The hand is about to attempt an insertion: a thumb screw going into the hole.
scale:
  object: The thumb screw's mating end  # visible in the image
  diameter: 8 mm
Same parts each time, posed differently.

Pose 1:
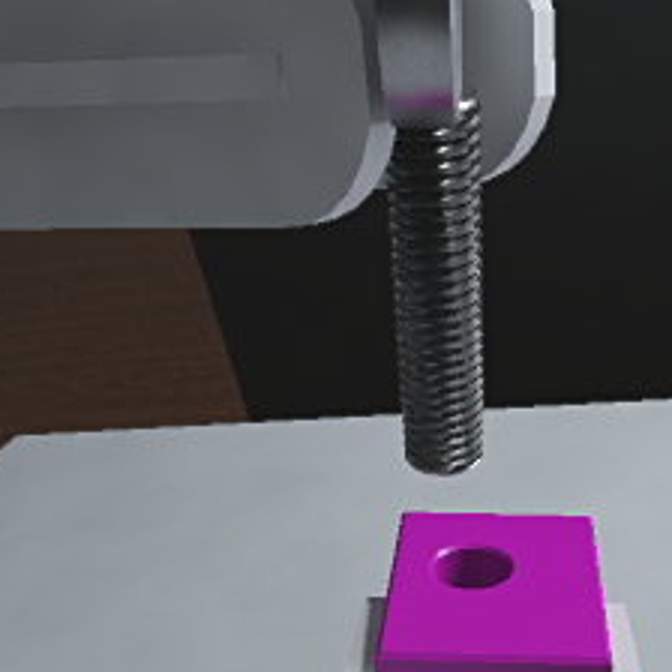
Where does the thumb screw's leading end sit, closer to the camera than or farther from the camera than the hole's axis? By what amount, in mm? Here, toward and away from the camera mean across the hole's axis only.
3.9 mm closer
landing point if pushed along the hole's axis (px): (445, 585)

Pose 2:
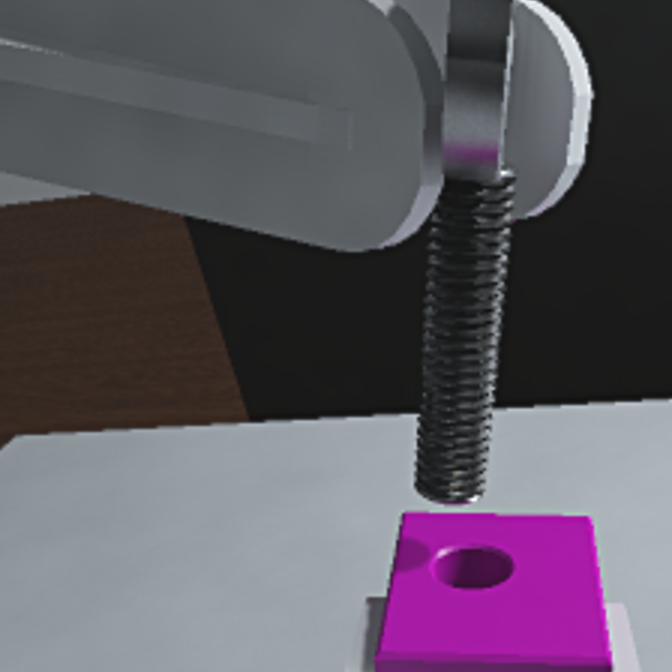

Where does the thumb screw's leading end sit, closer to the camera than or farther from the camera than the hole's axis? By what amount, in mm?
3.1 mm farther
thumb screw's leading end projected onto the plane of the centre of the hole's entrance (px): (450, 551)

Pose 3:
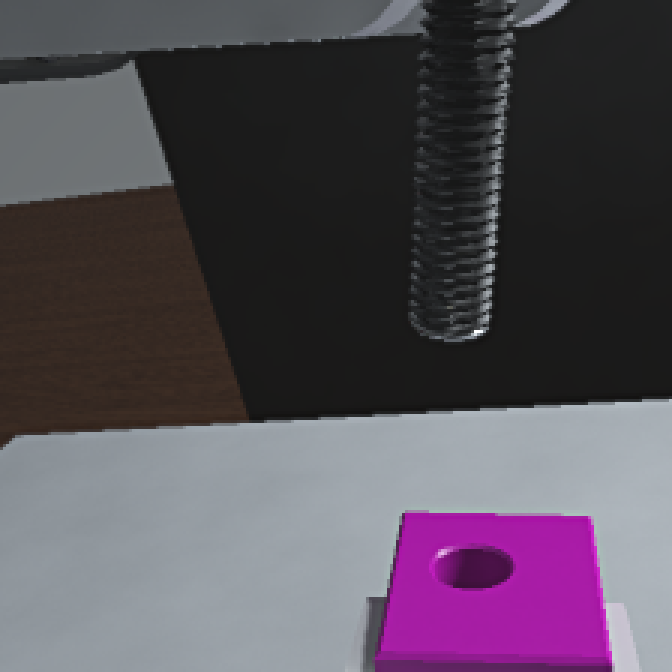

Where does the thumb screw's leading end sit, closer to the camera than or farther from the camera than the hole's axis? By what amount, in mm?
0.5 mm farther
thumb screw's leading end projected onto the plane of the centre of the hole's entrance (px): (450, 563)

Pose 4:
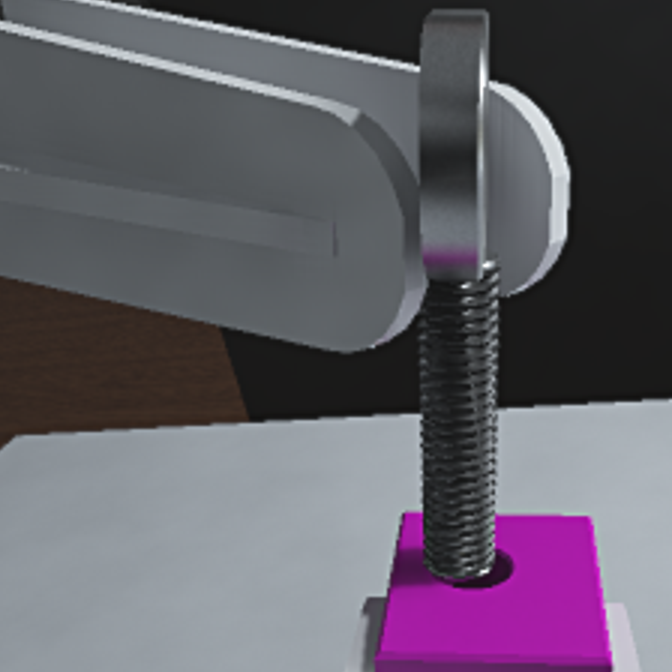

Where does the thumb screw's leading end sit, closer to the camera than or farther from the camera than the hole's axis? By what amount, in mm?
0.4 mm farther
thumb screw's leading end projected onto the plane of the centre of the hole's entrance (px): (458, 564)

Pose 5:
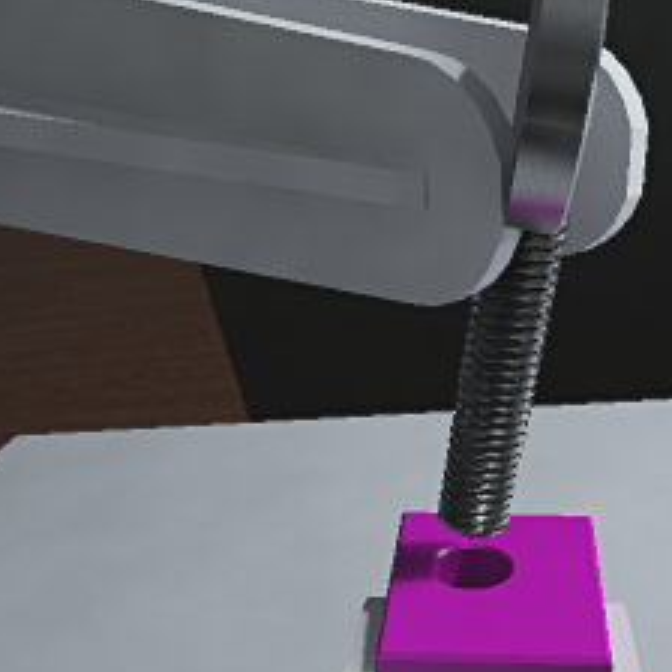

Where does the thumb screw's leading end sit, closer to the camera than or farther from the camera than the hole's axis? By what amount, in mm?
1.8 mm farther
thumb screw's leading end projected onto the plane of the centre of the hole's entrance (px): (471, 557)

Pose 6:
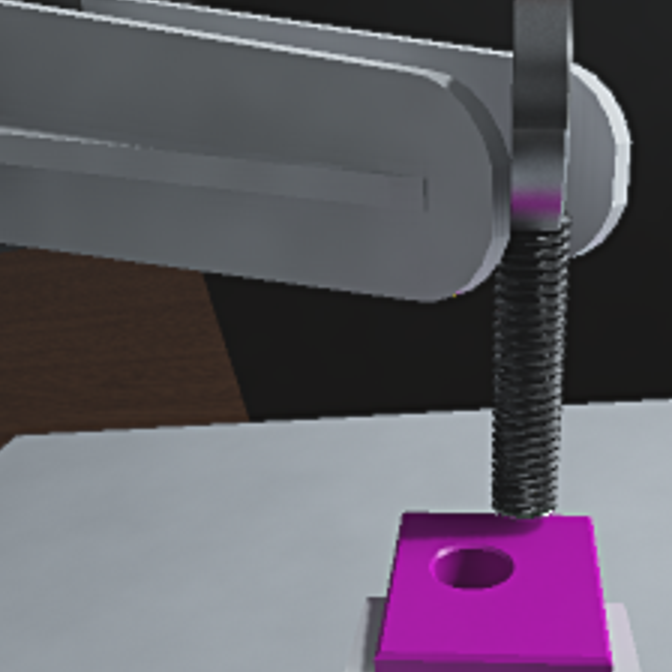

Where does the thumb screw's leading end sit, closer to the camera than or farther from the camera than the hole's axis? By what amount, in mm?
10.8 mm farther
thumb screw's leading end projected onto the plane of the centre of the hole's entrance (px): (523, 518)

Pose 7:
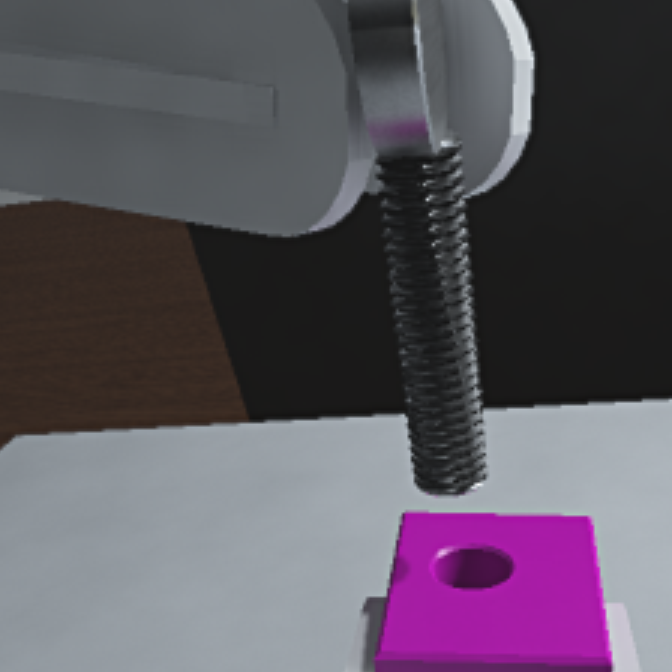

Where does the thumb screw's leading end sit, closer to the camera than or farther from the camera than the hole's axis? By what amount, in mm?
0.2 mm farther
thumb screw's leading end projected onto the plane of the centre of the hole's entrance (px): (451, 564)
